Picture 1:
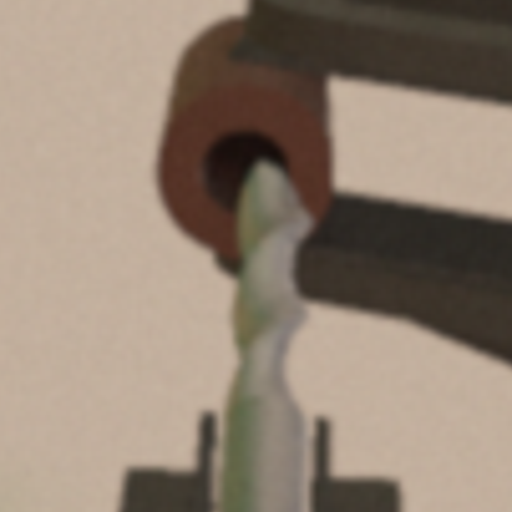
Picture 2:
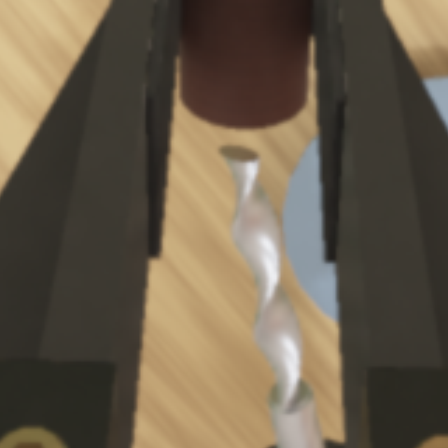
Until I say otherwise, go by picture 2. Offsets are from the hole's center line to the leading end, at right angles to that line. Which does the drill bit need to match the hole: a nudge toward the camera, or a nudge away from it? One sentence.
It needs a nudge away from the camera.

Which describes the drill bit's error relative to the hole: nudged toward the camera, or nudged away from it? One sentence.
It's nudged toward the camera.

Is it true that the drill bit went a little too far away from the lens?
No

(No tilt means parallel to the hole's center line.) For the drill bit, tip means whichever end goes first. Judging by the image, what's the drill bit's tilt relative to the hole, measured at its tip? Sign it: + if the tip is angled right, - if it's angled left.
-12°
